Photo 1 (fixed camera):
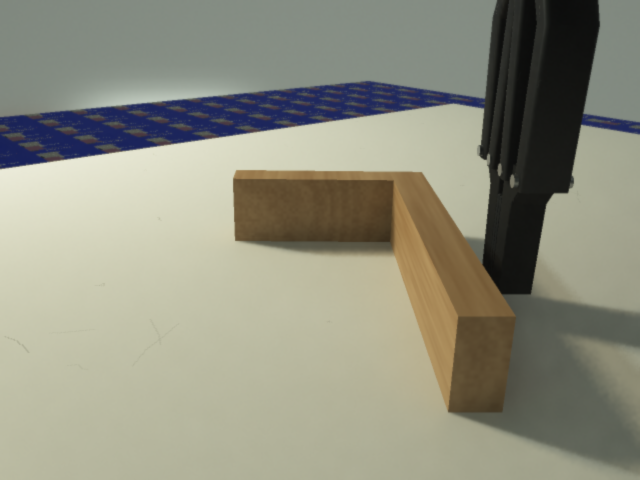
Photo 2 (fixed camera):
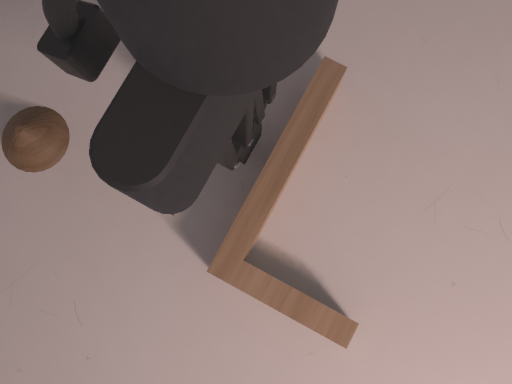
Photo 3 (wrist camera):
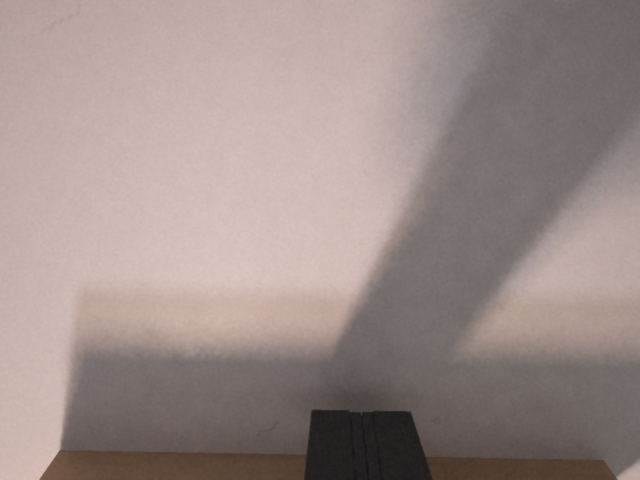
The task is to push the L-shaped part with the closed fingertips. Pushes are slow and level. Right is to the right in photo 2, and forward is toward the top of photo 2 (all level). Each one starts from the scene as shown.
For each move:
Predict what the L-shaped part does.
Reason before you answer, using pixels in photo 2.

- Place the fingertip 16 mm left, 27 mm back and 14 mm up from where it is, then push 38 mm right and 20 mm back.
Center of mass: (282, 213)
Path: (218, 180) to (278, 212)
Looking along the push, its line passes 2 mm right of the center of mass.
That leaves almost no lever to turn it.
Answer: It slides along with almost no turn.

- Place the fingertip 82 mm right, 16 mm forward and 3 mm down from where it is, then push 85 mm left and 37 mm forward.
Center of mass: (282, 213)
Path: (365, 123) to (240, 71)
Looking along the push, its line passes 80 mm right of the center of mass.
Pushing on the right turns it counterclockwise.
Answer: It slides, and turns counterclockwise by about 35° (seen from above).

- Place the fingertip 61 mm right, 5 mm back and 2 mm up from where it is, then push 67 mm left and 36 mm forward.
Center of mass: (282, 213)
Path: (336, 151) to (236, 99)
Looking along the push, its line passes 54 mm right of the center of mass.
Pushing on the right turns it counterclockwise.
Answer: It slides, and turns counterclockwise by about 35° (seen from above).

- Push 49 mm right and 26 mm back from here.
Center of mass: (282, 213)
Path: (244, 144) to (318, 183)
Looking along the push, its line passes 30 mm left of the center of mass.
Pushing on the left turns it clockwise.
Answer: It slides, and turns clockwise by about 20° (seen from above).

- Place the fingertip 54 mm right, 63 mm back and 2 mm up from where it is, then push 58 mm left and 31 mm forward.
Center of mass: (282, 213)
Path: (328, 238) to (239, 190)
The line of the push goes through the center of mass.
That leaves almost no lever to turn it.
Answer: It slides along with almost no turn.
